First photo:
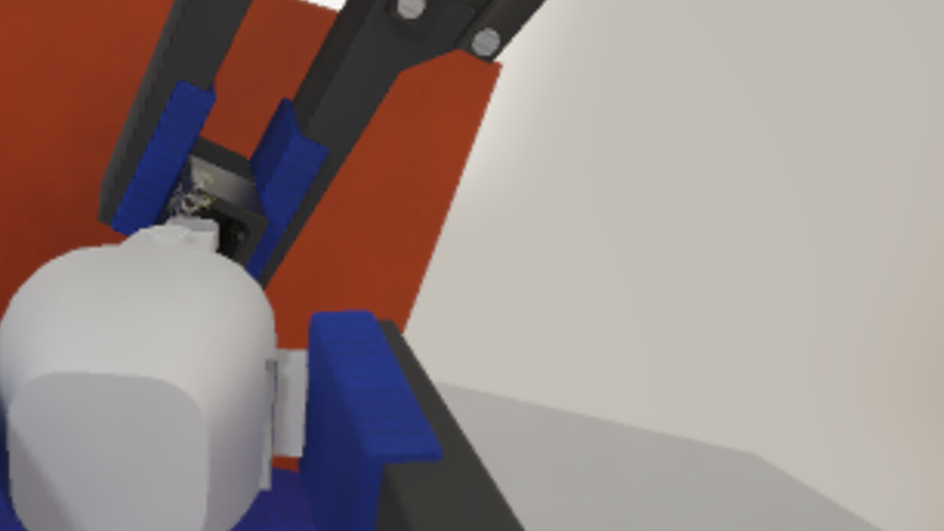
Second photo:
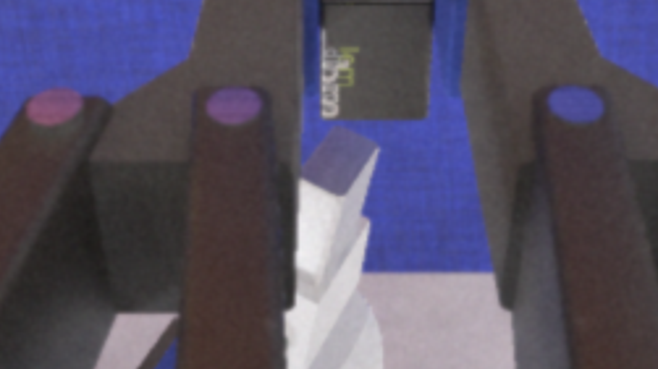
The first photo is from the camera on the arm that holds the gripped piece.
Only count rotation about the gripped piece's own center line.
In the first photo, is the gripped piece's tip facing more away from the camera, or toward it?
Away
